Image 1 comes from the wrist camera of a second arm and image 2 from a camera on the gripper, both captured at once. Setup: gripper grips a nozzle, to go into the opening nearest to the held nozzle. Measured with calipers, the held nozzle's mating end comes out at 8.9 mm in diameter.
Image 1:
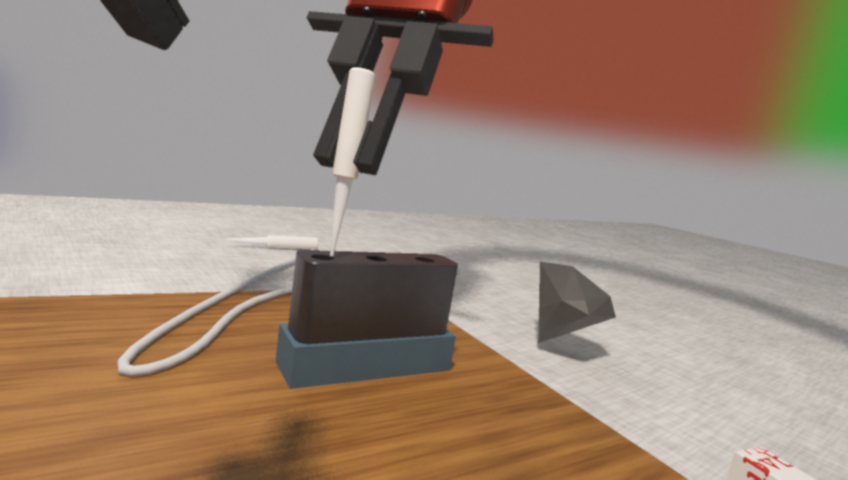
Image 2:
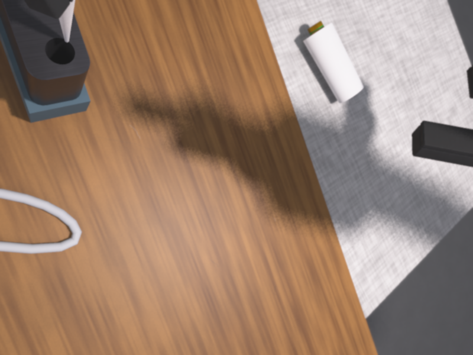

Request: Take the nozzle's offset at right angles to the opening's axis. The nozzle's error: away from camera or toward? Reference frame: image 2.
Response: Away from the camera.

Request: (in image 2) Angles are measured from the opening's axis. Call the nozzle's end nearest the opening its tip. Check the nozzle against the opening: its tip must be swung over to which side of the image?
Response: Left

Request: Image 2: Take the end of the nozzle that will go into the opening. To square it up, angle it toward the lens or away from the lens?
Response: Away from the lens

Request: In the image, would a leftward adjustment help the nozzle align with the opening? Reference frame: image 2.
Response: Yes

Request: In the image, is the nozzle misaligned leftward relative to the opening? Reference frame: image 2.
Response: No

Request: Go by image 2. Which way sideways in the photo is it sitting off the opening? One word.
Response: right
